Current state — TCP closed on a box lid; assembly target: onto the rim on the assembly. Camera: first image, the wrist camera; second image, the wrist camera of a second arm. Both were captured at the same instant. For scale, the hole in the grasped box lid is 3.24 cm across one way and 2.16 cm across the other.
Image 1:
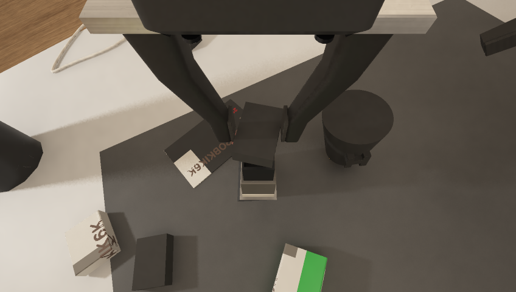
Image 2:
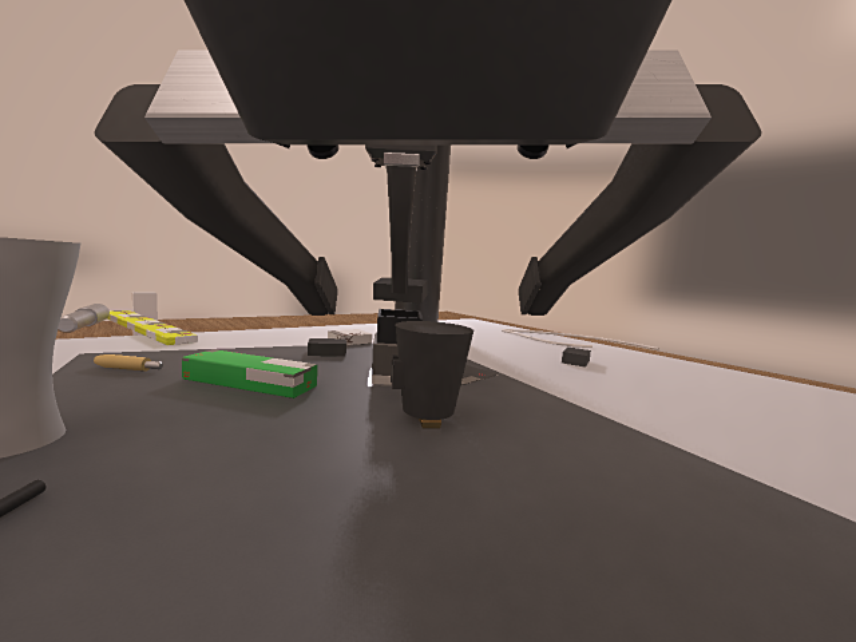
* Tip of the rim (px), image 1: [258, 147]
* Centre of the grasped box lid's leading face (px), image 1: [258, 138]
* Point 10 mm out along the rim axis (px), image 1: [258, 140]
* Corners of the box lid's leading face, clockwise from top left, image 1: [246, 112], [282, 119], [271, 168], [232, 160]
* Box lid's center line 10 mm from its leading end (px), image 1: [258, 130]
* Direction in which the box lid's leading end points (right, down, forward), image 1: [0.00, 0.44, 0.90]
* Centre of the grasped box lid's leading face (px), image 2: [400, 297]
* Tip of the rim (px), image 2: [400, 313]
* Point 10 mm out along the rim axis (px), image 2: [400, 300]
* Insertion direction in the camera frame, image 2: [-0.08, 0.96, 0.28]
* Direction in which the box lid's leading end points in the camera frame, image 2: [-0.04, 0.96, 0.28]
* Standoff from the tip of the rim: 12 mm
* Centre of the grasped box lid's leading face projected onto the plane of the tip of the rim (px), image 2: [399, 313]
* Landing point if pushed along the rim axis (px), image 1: [258, 147]
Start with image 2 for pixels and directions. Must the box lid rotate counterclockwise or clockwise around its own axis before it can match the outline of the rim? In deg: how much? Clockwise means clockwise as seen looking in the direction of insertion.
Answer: 13° counterclockwise
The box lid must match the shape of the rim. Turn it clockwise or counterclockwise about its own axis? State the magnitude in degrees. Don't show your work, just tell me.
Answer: 13° counterclockwise
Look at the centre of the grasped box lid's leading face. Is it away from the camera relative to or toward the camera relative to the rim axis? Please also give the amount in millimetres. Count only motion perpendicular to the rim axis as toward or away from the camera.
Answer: 0 mm
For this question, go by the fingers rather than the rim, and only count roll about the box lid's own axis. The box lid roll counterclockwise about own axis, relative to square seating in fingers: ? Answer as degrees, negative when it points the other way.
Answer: -13
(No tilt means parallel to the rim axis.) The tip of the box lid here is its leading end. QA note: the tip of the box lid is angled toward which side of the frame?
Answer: Right
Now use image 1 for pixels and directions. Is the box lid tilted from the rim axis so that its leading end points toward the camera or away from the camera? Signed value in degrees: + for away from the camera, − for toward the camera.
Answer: 3
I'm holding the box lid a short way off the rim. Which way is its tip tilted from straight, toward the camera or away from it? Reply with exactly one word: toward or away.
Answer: away
